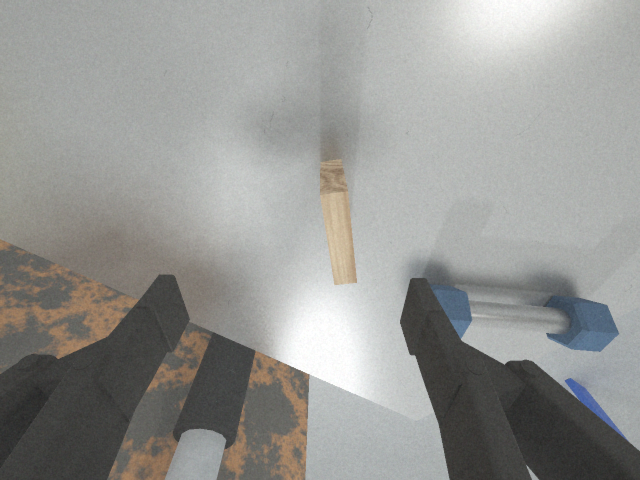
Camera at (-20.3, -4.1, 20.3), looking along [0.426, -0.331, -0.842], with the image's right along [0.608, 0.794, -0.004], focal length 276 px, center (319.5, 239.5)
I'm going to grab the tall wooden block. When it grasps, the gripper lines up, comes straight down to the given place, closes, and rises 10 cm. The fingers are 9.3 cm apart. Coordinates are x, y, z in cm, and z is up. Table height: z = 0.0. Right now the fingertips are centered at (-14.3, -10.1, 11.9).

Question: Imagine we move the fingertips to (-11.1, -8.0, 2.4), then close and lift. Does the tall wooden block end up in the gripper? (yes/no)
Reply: yes
